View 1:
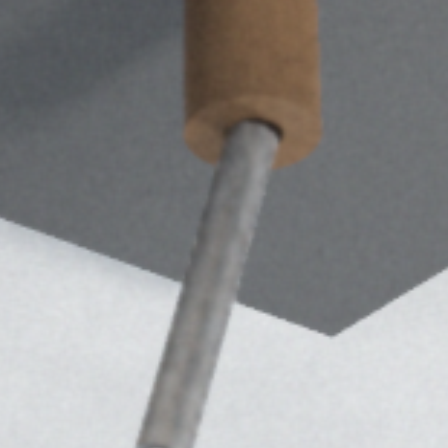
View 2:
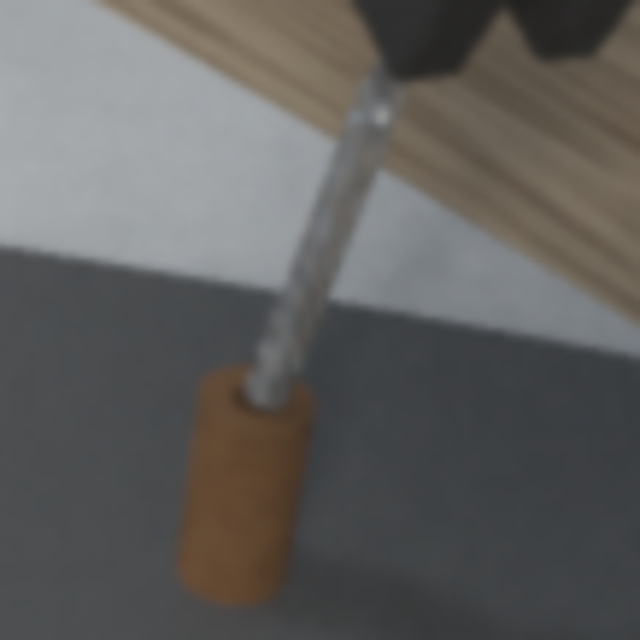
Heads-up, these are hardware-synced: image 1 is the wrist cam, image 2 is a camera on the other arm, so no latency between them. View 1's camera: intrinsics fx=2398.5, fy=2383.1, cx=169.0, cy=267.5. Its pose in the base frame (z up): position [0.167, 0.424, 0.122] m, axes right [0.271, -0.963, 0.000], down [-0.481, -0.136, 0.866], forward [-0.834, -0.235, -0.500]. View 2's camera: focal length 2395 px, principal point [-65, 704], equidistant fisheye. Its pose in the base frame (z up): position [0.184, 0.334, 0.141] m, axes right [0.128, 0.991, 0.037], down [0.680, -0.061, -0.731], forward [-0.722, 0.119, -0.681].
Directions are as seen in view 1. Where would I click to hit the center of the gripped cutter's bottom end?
[253, 133]
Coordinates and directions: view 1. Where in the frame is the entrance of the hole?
[252, 134]
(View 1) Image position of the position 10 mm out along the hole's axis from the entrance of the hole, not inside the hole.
[255, 262]
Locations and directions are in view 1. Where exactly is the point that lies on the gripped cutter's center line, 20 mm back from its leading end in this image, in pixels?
[180, 391]
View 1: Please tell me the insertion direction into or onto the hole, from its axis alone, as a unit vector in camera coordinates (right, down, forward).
[0.00, -0.87, 0.50]
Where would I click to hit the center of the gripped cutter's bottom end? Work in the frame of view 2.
[263, 400]
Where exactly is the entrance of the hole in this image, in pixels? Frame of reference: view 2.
[257, 399]
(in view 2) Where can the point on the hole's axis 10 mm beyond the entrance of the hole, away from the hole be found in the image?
[272, 292]
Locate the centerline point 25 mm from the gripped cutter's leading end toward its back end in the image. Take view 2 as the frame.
[372, 116]
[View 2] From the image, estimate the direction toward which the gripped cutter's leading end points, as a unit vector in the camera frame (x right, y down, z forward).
[-0.26, 0.77, 0.58]
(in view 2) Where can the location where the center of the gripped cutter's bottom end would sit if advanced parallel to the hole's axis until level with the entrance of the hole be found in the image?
[263, 405]
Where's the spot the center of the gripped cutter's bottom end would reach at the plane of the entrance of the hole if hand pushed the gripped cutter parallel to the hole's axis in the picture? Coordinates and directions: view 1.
[253, 127]
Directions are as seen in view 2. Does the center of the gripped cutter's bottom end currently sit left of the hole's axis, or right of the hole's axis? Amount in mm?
Right, 0.5 mm
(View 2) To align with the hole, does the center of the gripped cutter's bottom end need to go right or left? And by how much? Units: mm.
Left, 0.5 mm
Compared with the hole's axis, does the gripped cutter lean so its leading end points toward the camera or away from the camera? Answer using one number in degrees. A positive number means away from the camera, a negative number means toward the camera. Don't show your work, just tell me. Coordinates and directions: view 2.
-9
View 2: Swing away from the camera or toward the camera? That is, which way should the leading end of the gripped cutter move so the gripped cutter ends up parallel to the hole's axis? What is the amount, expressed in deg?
Away, 9°
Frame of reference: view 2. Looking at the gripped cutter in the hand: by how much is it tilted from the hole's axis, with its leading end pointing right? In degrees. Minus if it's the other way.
-11
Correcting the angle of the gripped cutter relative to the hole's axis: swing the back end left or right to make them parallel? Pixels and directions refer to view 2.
Left
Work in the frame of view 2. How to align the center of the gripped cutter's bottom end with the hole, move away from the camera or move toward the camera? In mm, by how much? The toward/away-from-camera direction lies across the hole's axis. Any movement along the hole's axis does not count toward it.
Away, 0.8 mm
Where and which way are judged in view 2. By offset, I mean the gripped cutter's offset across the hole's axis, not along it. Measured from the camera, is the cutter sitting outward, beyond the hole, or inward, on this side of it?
Inward
